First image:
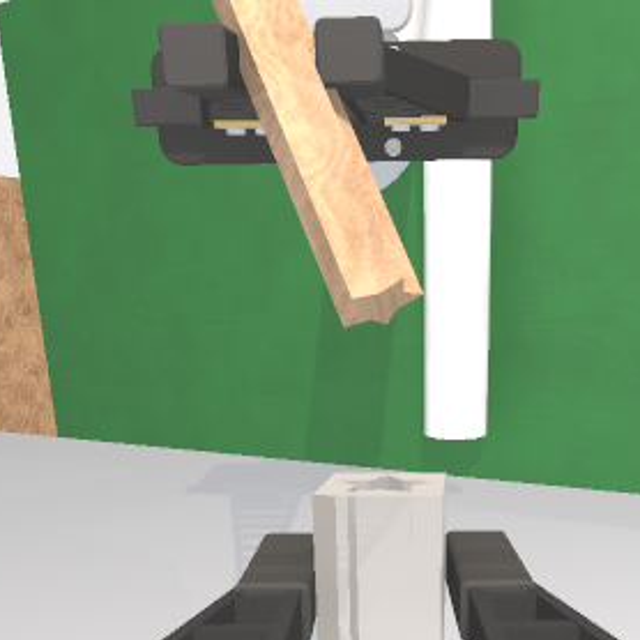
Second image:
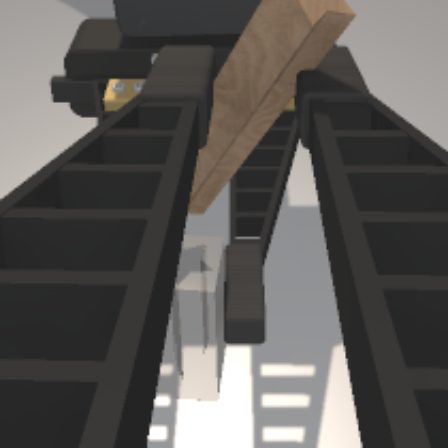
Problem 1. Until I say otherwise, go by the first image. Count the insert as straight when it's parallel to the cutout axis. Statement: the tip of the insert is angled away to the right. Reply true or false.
true

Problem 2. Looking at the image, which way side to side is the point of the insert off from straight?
Right

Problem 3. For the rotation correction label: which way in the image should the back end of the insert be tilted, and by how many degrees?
Right, 20°

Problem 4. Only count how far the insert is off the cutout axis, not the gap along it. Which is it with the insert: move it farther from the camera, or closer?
Move it closer to the camera, 8 mm.

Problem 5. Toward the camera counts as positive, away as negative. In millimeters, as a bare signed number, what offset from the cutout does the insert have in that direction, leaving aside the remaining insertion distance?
-8

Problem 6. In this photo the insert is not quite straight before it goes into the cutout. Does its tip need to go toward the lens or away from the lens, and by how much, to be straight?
Away from the lens, 25°

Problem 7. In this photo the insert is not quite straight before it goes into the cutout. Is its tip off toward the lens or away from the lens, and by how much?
Toward the lens, 25°

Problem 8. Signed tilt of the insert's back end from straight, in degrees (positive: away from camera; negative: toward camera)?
+25°
